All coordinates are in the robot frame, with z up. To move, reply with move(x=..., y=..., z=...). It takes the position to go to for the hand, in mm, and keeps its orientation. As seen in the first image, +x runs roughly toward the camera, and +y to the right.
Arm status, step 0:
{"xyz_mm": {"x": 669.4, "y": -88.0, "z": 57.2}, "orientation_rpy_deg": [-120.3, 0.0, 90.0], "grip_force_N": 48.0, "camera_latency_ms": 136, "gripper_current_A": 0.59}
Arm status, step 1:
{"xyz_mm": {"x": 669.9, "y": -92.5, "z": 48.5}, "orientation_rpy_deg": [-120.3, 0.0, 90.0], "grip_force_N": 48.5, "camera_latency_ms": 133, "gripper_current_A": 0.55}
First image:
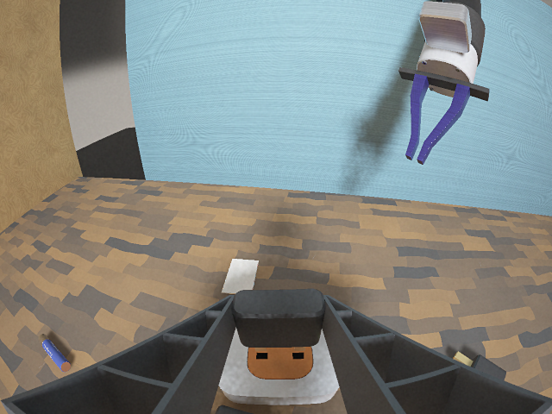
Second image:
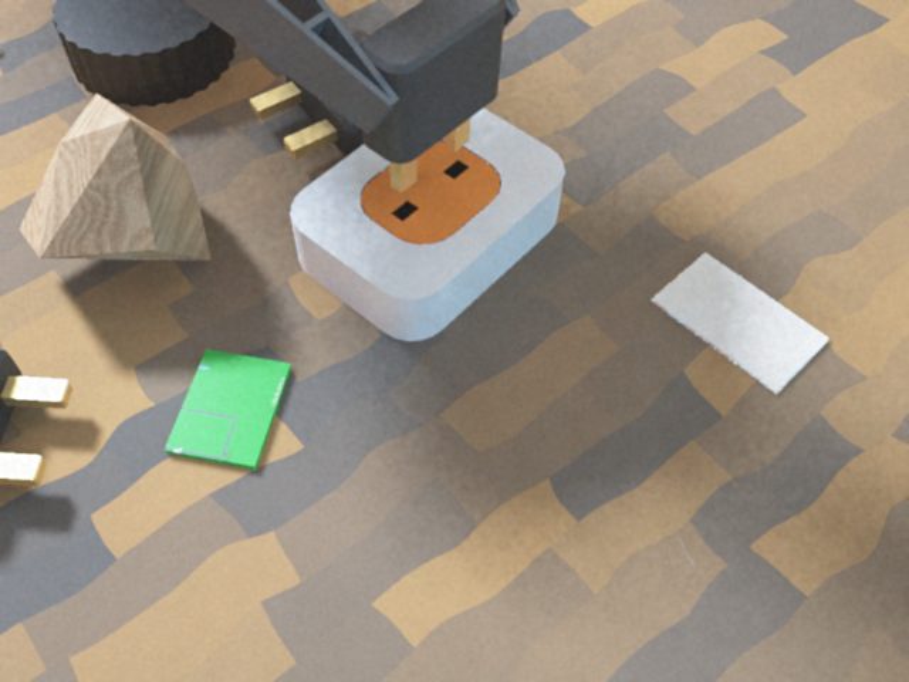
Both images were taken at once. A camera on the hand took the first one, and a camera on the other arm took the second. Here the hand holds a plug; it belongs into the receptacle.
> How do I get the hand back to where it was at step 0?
move(x=669.4, y=-88.0, z=57.2)
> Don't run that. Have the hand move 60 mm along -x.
move(x=609.9, y=-92.5, z=48.5)
